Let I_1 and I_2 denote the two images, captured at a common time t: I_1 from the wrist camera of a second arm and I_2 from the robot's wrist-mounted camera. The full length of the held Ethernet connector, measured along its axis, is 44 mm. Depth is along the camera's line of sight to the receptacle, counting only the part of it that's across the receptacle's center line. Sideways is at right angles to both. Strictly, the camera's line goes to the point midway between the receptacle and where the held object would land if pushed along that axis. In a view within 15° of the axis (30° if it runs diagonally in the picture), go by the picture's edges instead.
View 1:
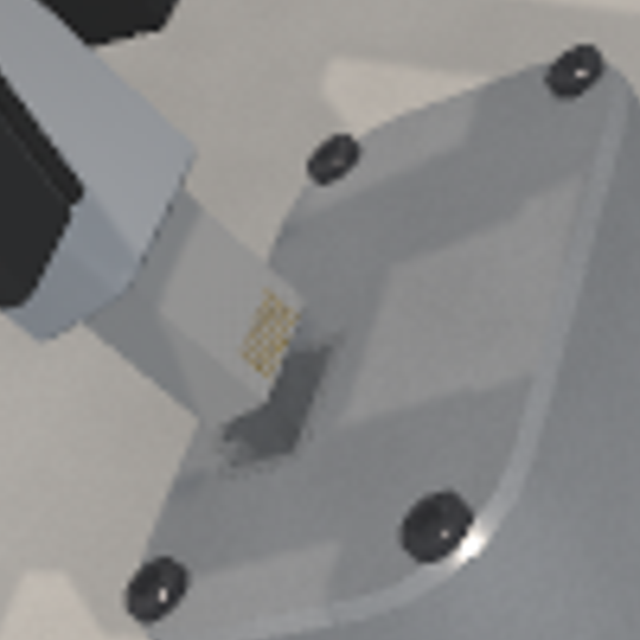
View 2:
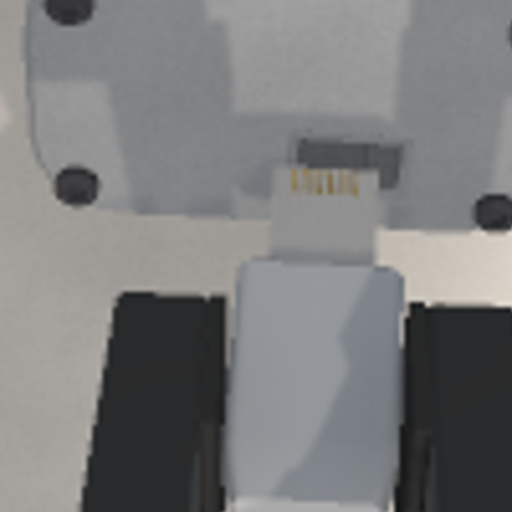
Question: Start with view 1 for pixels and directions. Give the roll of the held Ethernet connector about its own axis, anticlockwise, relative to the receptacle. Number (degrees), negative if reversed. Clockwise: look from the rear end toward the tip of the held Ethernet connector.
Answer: 2
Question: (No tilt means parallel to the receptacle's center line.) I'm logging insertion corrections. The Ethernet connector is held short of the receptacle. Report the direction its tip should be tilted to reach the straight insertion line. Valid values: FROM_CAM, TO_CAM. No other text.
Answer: FROM_CAM
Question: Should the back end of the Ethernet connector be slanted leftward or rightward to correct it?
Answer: It should be slanted rightward.
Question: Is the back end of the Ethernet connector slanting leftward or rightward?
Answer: It slants leftward.
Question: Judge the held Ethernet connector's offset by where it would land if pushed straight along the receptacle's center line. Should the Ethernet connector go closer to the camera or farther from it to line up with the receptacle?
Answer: Closer
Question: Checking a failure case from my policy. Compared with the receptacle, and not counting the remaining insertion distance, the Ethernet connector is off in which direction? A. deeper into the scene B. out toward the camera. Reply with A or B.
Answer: A
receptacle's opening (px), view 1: (282, 405)
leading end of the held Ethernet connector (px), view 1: (261, 366)
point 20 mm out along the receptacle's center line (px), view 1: (119, 234)
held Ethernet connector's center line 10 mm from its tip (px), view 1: (170, 287)
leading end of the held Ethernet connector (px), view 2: (325, 185)
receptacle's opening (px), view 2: (348, 164)
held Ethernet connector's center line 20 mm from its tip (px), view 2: (317, 329)
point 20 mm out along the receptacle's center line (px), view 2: (348, 288)
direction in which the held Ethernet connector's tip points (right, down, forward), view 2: [0.06, -0.90, 0.43]
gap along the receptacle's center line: 2 mm
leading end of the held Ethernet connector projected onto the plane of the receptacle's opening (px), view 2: (325, 171)
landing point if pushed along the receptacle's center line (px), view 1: (279, 385)
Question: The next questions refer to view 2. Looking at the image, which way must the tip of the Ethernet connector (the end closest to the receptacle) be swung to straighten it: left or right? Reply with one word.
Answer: left
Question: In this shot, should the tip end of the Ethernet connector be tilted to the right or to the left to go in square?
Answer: It should be tilted to the left.
